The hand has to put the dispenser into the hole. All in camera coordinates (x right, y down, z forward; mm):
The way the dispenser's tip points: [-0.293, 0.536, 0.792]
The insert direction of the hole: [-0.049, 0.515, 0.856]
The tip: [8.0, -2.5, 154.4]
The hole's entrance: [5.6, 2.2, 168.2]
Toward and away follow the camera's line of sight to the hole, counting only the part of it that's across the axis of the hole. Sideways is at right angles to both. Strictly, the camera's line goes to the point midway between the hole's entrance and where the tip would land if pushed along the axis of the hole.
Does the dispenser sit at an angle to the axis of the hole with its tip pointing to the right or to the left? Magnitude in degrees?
left, 13.6°
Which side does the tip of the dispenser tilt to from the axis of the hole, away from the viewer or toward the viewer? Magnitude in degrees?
toward, 5.3°
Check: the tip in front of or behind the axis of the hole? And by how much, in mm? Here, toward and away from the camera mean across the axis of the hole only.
in front, 2.8 mm
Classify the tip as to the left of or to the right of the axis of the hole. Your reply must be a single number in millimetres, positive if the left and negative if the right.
-2.2
